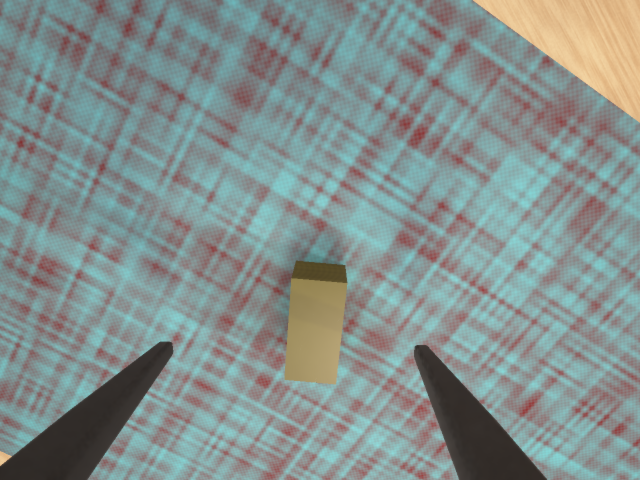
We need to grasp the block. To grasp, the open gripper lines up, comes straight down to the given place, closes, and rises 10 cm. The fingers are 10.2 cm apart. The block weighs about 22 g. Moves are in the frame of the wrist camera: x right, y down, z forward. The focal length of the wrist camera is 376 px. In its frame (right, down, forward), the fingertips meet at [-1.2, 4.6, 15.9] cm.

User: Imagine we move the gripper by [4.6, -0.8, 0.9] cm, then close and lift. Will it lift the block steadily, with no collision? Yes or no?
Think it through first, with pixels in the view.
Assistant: Open fingertips: [283, 325] and [513, 328]
Their height above the table: 1.4 cm
Way in: clear.
The fingers overlap it by 0.9 cm from their tips.
Width at the pads: 2.2 cm
Once gripped, the pads press on it head-on.
Weight: about 22 g
Center of mass: [315, 321], 0.1 cm horizontally from the middle of where it's gripped
The pads can hold that.
Answer: Yes
